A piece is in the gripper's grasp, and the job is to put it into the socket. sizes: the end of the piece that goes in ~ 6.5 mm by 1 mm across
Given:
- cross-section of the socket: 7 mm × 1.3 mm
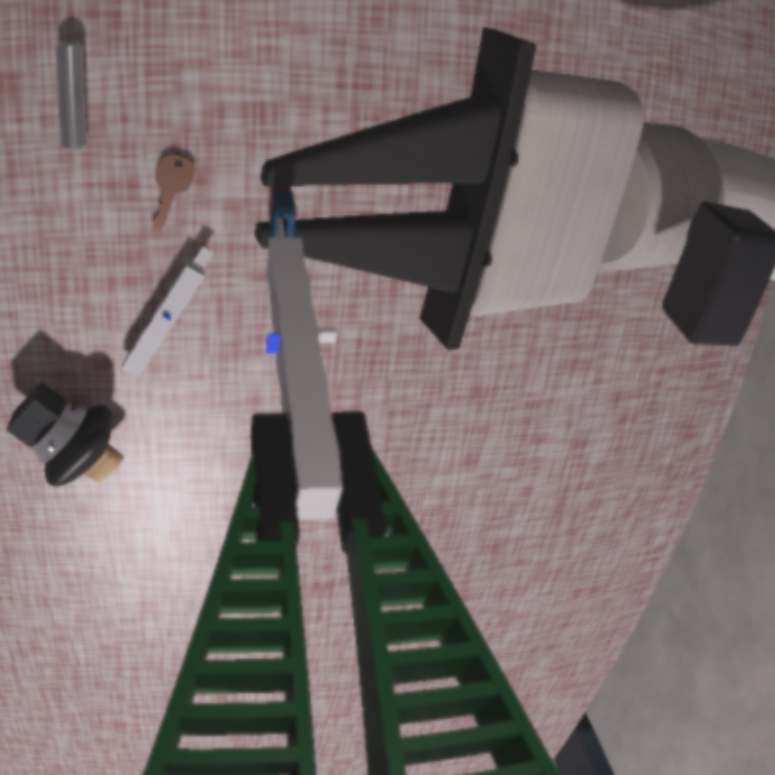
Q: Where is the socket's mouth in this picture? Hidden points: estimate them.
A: (284, 229)
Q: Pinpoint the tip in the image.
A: (279, 226)
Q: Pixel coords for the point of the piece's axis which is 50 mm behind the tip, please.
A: (300, 375)
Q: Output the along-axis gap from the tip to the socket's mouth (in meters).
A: 0.0009 m
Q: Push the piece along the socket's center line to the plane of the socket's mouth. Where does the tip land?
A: (279, 225)
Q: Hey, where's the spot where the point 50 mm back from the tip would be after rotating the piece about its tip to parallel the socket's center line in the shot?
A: (295, 344)
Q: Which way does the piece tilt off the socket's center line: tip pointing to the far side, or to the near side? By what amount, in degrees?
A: near side, 9°
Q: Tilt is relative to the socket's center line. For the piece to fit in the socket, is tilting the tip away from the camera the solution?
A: Yes
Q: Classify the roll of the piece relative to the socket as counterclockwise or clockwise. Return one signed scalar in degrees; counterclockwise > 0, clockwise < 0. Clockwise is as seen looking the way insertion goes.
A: 2
